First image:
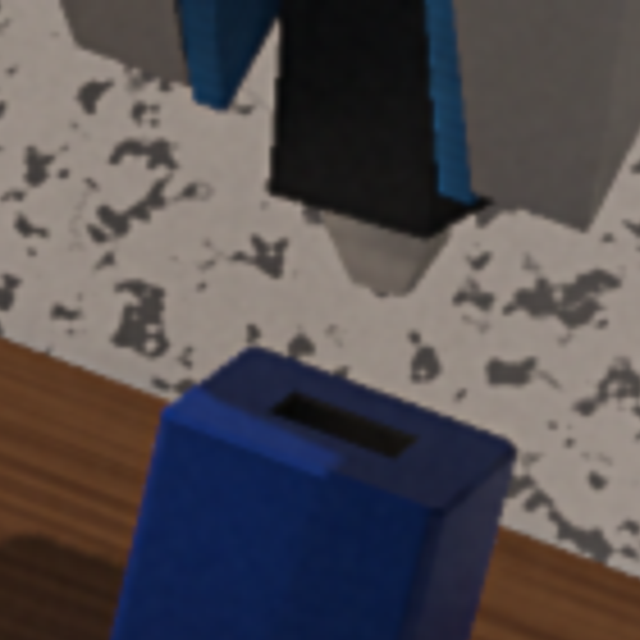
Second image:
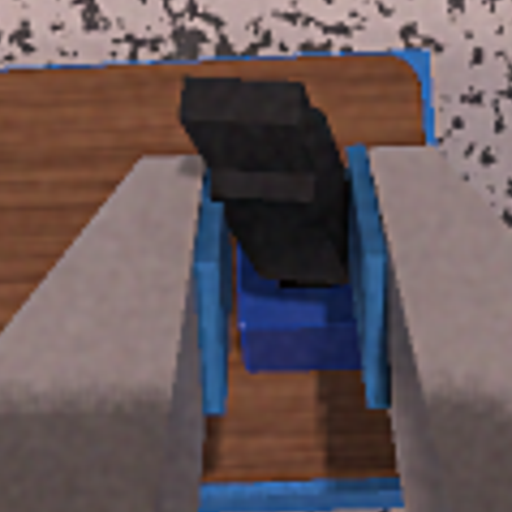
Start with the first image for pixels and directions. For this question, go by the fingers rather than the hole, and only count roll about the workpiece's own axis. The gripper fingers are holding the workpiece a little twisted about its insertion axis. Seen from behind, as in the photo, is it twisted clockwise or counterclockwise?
Clockwise
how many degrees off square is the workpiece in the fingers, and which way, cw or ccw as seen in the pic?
9° cw
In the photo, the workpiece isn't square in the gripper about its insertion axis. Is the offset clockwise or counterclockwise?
Clockwise
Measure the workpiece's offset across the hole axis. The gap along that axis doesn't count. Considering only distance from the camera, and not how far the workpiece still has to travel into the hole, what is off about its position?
It is too close to the camera
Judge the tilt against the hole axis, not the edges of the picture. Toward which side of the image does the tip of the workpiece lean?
Right
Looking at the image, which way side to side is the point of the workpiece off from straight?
Right
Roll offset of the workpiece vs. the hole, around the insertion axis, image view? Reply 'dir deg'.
cw 9
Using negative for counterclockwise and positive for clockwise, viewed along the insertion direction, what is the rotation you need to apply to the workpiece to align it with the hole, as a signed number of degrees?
-9°
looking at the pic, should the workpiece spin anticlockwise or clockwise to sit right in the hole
anticlockwise
